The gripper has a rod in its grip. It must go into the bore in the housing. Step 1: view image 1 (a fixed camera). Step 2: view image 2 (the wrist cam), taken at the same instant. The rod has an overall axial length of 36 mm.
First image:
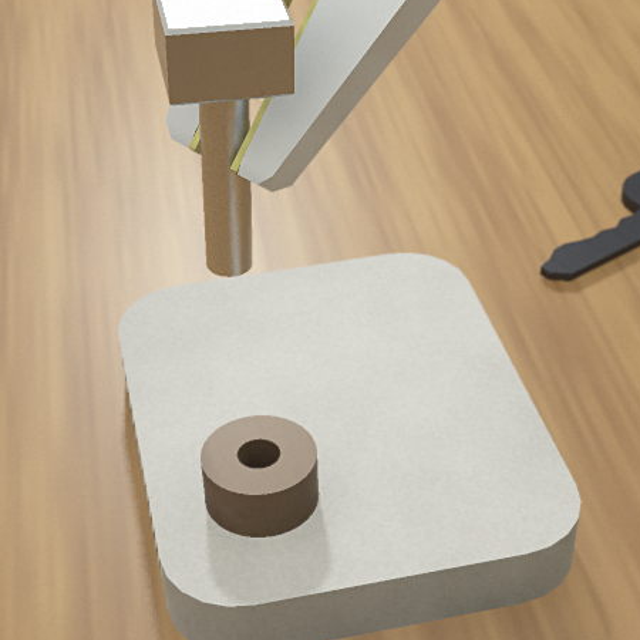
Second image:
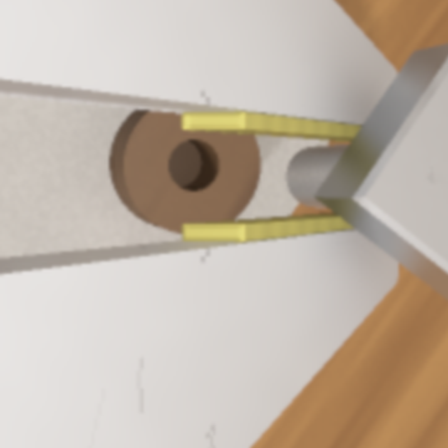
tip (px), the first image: (229, 263)
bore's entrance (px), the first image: (258, 453)
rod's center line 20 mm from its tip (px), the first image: (224, 125)
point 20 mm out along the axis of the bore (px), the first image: (250, 346)
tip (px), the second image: (315, 176)
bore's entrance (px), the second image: (194, 165)
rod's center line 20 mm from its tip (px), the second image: (394, 176)
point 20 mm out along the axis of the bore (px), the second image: (241, 172)
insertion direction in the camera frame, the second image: [-0.45, -0.05, 0.89]
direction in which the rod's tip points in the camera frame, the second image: [-0.44, 0.00, 0.90]
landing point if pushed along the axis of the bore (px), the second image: (217, 163)
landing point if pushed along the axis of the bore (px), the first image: (246, 464)
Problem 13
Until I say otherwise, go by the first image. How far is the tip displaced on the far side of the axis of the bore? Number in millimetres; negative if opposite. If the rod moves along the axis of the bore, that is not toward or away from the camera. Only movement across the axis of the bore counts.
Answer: -2.2
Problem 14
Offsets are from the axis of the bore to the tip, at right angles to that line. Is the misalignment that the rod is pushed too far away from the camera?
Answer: No
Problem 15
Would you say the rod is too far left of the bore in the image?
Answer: Yes
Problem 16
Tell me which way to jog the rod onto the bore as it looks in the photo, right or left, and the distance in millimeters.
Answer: Right, 1.9 millimeters
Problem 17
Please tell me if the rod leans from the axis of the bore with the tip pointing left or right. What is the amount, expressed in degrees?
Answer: left, 2.3°
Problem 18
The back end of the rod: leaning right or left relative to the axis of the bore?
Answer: right
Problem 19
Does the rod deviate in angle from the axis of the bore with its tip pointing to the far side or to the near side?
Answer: far side
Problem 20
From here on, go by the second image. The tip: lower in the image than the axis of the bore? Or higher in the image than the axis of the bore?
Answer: higher
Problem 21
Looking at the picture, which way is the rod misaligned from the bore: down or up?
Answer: Up
